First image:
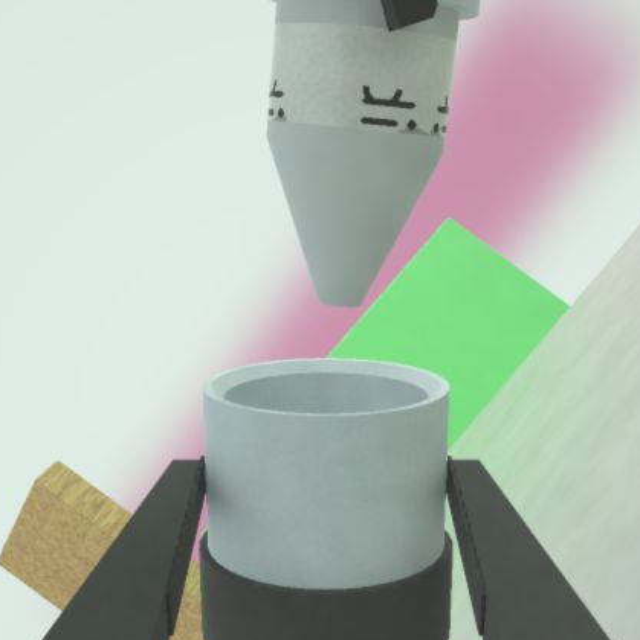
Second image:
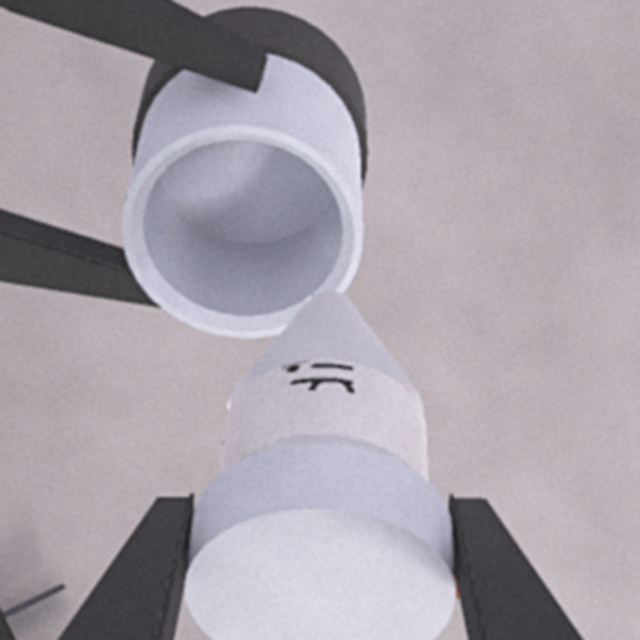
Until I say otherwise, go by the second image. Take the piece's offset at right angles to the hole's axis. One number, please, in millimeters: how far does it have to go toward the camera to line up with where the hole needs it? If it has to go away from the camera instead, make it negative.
+5.6 mm
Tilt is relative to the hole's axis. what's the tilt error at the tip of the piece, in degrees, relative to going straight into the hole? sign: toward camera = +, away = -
+5°
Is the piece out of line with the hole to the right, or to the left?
right
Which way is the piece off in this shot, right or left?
It's off to the right.
